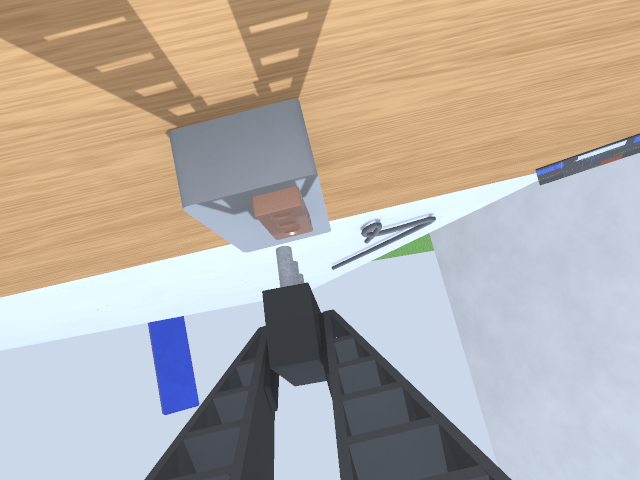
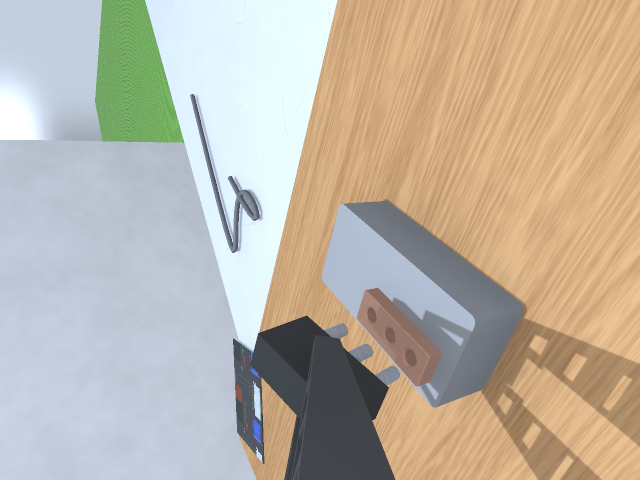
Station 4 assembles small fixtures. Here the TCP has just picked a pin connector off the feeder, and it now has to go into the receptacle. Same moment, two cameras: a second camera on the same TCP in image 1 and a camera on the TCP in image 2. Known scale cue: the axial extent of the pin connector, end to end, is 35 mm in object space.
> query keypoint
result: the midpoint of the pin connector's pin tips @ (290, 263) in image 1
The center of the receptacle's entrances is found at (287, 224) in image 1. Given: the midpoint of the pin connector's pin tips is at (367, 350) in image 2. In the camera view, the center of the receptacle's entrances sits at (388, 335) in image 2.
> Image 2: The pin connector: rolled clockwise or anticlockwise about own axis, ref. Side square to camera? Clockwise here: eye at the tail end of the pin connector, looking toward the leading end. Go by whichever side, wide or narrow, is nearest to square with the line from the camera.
Anticlockwise
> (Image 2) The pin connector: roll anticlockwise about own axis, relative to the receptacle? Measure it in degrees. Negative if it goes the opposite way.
0
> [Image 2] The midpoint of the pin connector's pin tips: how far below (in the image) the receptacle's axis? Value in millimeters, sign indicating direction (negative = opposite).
3.0
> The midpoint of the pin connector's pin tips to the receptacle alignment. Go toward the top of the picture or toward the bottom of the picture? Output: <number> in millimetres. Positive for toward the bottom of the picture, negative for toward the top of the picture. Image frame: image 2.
-3.0
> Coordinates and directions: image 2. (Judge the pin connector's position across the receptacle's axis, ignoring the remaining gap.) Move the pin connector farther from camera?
Yes
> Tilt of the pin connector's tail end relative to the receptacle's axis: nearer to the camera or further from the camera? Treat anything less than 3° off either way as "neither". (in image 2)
Nearer
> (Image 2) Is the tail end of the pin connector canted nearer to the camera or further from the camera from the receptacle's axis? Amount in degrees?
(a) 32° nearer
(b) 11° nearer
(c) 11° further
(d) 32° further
b
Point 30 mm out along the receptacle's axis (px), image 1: (307, 311)
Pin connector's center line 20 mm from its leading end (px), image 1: (298, 323)
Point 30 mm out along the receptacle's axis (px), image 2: (319, 353)
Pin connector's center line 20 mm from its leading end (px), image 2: (327, 370)
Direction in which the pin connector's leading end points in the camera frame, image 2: [0.70, -0.15, 0.70]
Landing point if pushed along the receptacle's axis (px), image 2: (398, 342)
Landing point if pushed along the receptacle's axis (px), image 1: (281, 222)
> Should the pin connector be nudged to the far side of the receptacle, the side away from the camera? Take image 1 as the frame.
Yes
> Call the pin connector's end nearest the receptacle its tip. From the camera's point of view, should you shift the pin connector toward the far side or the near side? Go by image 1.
The far side
